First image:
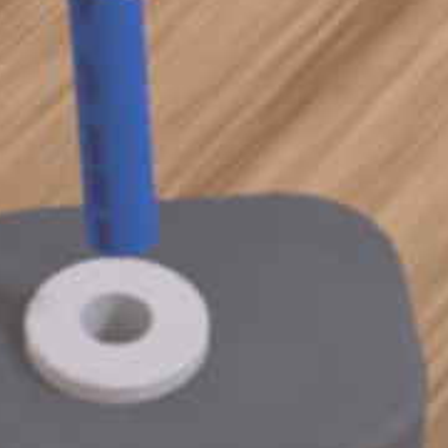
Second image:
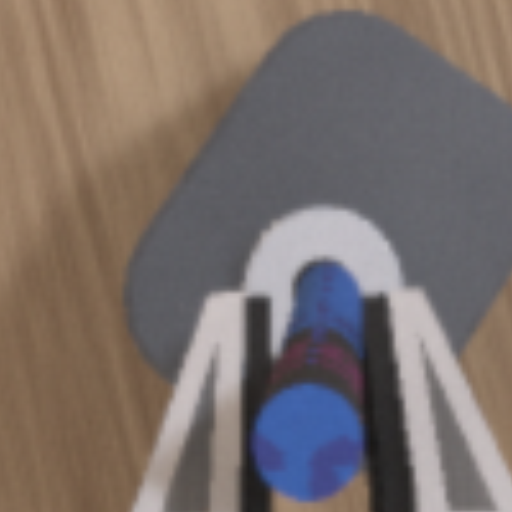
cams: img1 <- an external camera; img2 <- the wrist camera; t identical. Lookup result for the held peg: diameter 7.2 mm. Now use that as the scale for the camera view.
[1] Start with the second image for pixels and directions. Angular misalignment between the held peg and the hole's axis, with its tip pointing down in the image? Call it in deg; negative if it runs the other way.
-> 0
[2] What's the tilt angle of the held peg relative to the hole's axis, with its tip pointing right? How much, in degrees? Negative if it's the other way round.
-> 3
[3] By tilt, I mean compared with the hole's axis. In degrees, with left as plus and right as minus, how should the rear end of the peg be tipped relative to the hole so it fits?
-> -3°
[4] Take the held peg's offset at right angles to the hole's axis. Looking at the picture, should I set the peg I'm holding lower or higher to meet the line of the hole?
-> lower
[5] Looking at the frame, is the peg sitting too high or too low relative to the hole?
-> Too high
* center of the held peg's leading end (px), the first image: [121, 234]
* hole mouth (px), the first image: [116, 318]
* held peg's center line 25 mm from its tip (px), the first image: [108, 40]
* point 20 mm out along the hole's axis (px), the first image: [113, 177]
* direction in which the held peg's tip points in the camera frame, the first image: [0.12, 0.79, 0.60]
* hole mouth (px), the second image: [323, 290]
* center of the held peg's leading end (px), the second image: [329, 297]
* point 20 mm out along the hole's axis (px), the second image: [329, 313]
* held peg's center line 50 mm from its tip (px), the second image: [317, 379]
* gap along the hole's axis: 11.9 mm
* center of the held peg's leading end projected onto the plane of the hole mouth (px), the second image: [325, 284]
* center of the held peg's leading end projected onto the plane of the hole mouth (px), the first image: [123, 317]
